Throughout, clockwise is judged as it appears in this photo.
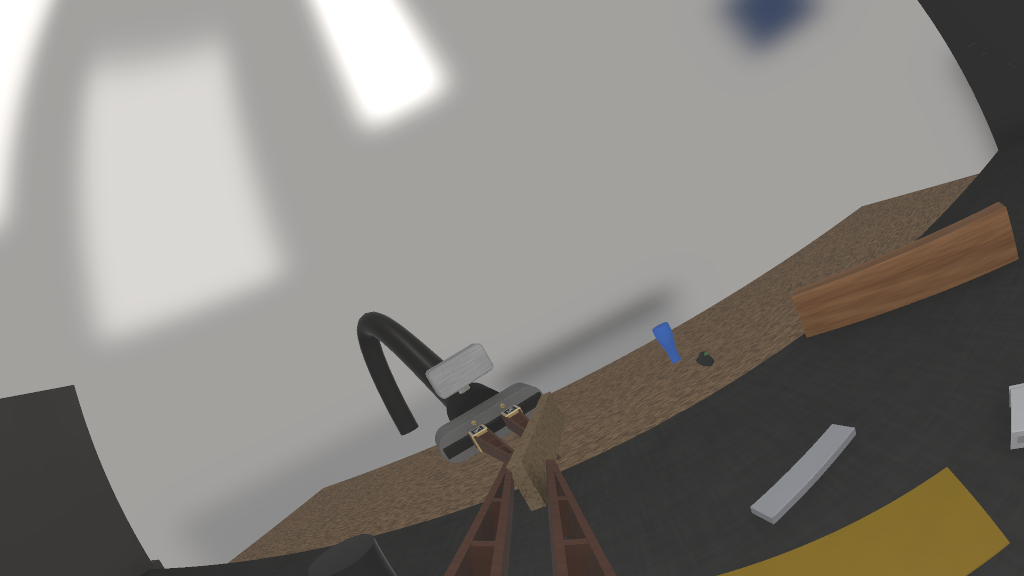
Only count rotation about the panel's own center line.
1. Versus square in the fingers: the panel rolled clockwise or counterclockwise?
counterclockwise
